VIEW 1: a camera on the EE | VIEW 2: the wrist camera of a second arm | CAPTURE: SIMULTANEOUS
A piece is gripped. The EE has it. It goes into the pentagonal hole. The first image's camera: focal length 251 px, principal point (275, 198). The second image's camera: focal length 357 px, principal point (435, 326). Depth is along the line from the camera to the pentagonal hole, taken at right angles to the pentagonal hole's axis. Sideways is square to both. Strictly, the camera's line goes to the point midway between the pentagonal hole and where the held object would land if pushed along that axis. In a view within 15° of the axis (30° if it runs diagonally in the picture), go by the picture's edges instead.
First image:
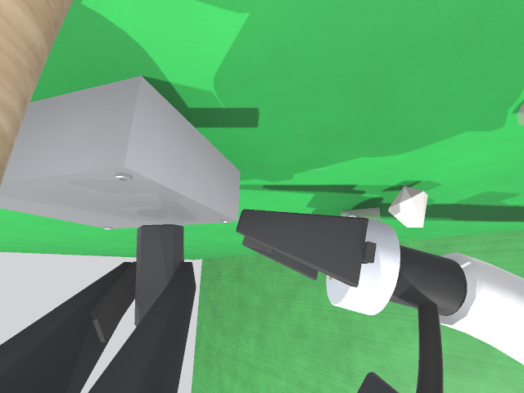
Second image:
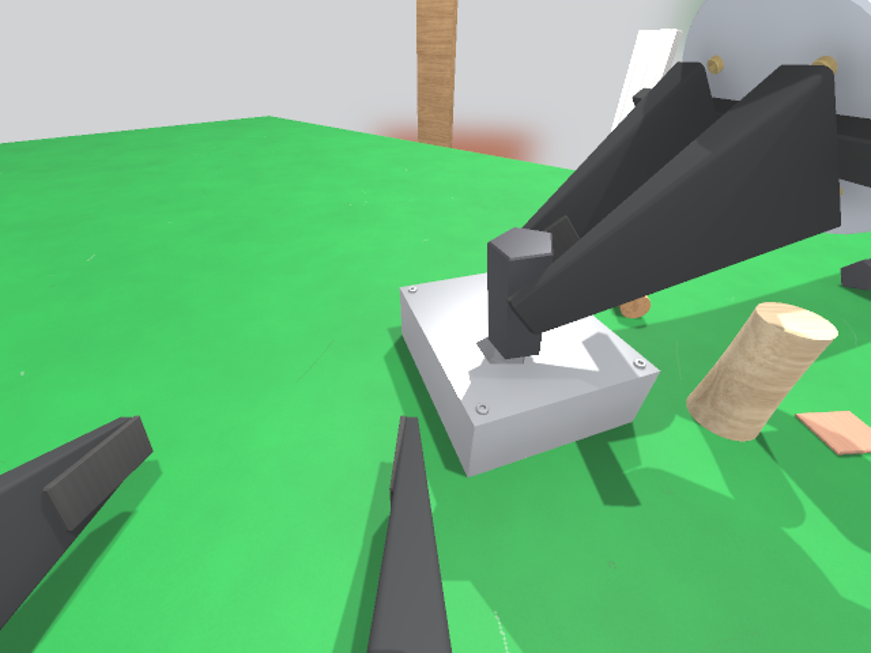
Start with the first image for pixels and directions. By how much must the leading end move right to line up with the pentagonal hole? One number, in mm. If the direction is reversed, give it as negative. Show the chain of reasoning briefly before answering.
Leading end at (160, 226), pentagonal hole at (157, 214)
Gap along the axis ≈ 6.8 mm
Pushed straight in, it lands at (162, 212)
Its miss has a component of 4.6 px right
Scale that way ≈ 2.16 px/mm
Offset = 4.6 / 2.16 = 2.1 mm
Answer: -2.1
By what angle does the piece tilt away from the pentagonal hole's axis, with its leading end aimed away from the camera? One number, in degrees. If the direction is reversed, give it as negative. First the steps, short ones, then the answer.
If it were straight, the piece would be seen about 80° from end-on
It's seen about 85° from end-on
Its back end leans 85 - 80 = 5° farther from the camera, so its leading end points closer to the camera
Answer: -5
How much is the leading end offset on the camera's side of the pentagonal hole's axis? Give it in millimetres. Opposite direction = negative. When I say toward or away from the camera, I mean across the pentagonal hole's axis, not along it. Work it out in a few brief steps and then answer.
The first image: leading end at (160, 226), pentagonal hole at (157, 214)
The second image: leading end at (515, 341), pentagonal hole at (502, 348)
Let g be the gap along the axis, d the offset away from the first image's camera, and s the offset to the right in the first image
s ≈ 2.1 mm
In the first image it looks 5.6 mm out along the axis: 0.98 g + 0.21 d = 5.6
In the second image it looks 4.8 mm across the axis (right is positive): -0.99 d - 0.1 s = 4.8
Solving: g = 6.8 mm, d = -5.1 mm
Answer: 5.1
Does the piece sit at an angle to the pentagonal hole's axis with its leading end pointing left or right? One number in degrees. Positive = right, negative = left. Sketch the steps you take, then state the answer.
Leading end at (160, 226)
30 mm back along its center line: (159, 289)
If it were straight, that would be at (151, 291)
The difference has a component of 7.9 px right
At about 2.36 px/mm, that's 7.9 / 2.36 = 3.3 mm
Its back end leans asin(3.3 / 30) = 6° that way, so its leading end points left
Answer: -6
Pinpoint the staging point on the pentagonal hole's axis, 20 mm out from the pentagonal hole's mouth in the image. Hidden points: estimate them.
(151, 254)
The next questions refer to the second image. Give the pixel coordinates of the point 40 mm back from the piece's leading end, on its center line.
(522, 255)
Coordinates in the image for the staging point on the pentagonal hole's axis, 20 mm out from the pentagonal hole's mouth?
(509, 309)
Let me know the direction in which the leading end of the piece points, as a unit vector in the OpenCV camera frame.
[0.10, 0.74, 0.66]
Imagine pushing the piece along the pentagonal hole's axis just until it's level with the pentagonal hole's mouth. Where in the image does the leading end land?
(513, 354)
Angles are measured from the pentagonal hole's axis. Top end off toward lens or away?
toward
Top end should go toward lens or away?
away
